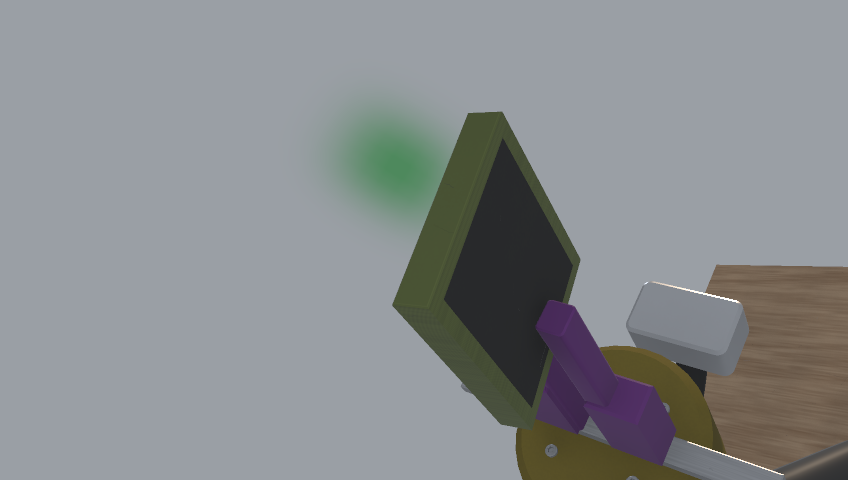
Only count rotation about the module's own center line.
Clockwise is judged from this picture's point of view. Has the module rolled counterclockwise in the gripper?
yes
